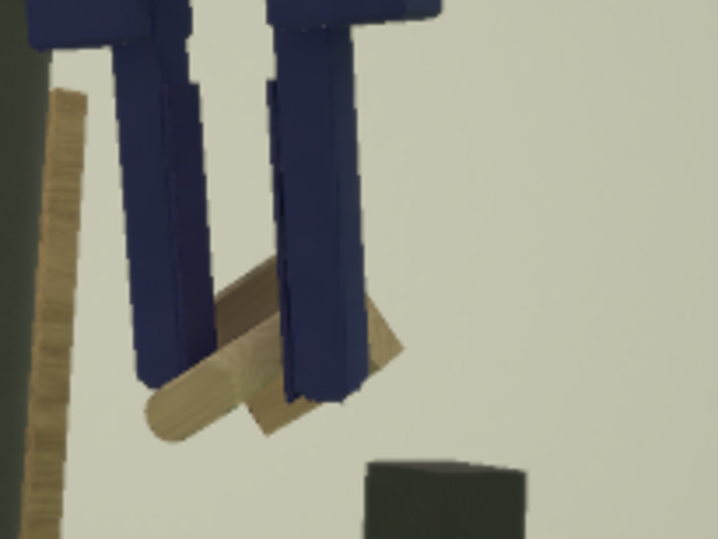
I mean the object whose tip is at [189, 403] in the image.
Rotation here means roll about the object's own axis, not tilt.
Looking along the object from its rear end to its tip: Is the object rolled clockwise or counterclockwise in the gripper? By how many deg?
32.0° clockwise
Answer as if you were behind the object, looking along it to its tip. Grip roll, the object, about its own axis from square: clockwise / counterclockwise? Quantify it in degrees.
32.0° clockwise
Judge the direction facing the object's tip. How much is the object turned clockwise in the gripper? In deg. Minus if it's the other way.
-32.0
